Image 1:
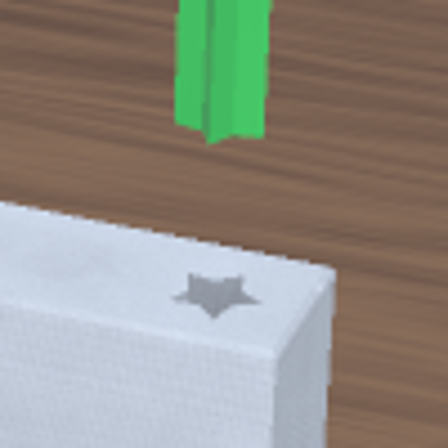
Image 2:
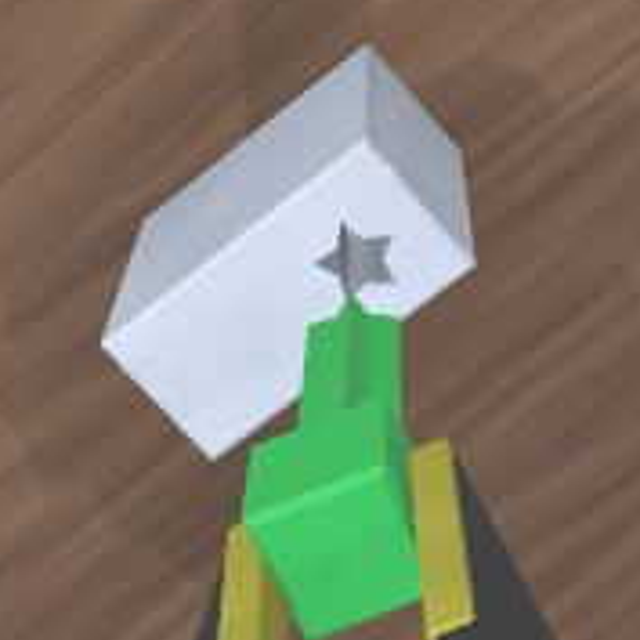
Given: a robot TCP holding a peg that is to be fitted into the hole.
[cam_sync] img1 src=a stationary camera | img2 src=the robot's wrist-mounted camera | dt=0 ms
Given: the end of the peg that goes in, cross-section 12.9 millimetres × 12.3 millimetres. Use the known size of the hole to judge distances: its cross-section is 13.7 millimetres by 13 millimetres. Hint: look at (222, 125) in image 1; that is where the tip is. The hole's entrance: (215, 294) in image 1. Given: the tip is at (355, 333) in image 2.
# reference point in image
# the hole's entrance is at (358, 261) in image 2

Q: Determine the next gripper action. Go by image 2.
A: Roll the peg 15° counterclockwise, as seen from its tail end. Then slide it straight in.

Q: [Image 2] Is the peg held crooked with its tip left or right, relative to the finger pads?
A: right
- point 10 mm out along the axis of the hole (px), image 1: (217, 231)
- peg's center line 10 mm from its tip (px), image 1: (225, 59)
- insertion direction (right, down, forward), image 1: [-0.01, 0.76, 0.65]
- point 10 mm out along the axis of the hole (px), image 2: (357, 287)
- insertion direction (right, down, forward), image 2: [0.01, -0.35, 0.94]
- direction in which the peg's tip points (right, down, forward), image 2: [0.01, -0.35, 0.94]
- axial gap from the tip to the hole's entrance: 26.4 mm
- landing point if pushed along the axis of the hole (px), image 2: (357, 260)
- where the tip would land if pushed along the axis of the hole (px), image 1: (215, 293)

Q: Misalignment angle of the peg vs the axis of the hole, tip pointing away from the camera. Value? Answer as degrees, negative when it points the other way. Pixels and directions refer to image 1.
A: 0
